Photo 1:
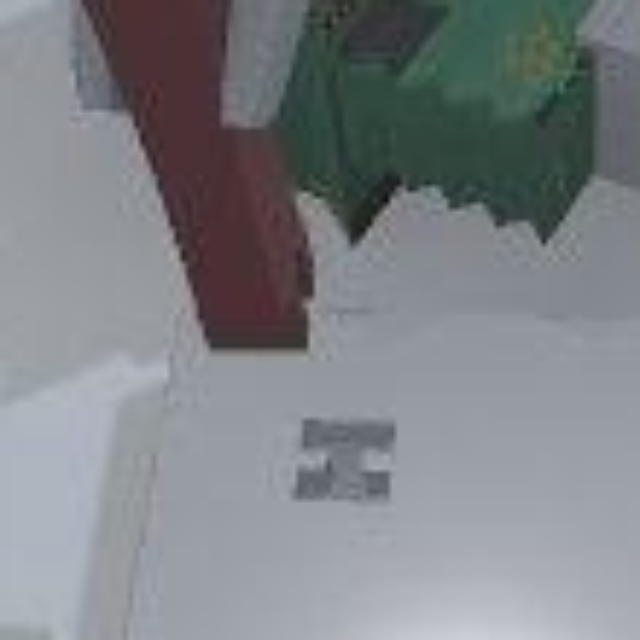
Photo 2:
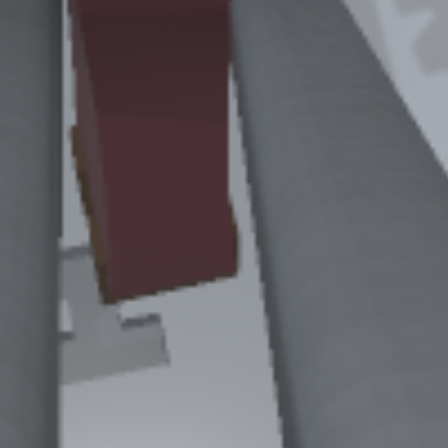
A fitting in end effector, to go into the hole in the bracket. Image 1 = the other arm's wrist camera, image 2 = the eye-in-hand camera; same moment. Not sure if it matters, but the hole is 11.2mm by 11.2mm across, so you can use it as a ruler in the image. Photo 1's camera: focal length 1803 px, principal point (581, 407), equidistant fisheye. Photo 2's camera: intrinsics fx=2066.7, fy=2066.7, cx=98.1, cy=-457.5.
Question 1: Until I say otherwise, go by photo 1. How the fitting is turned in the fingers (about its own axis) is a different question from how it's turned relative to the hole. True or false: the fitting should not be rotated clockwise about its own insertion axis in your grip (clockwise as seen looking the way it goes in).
False
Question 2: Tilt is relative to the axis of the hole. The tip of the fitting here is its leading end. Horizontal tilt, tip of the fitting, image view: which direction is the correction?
Left
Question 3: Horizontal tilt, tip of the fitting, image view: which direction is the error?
Right
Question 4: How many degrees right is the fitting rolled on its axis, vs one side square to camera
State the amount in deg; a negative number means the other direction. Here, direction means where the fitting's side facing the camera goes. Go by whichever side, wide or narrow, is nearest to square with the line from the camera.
-20
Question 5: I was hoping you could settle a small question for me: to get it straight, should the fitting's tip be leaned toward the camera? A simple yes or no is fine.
Yes
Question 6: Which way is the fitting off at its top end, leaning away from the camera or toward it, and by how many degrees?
Toward the camera, 7°
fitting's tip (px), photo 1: (263, 311)
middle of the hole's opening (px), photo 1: (345, 460)
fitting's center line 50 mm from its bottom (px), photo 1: (171, 8)
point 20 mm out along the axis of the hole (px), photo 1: (324, 362)
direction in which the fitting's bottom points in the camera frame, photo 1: [0.00, 0.45, 0.89]
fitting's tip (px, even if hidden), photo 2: (155, 225)
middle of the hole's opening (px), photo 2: (94, 310)
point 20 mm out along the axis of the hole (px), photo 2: (89, 265)
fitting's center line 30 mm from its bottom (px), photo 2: (145, 68)
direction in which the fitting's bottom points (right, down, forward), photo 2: [0.04, 0.60, 0.80]
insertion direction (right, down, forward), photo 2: [0.02, 0.50, 0.87]
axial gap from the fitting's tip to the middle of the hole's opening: 29 mm
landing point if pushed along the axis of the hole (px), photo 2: (152, 296)
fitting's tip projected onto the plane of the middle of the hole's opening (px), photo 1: (301, 460)
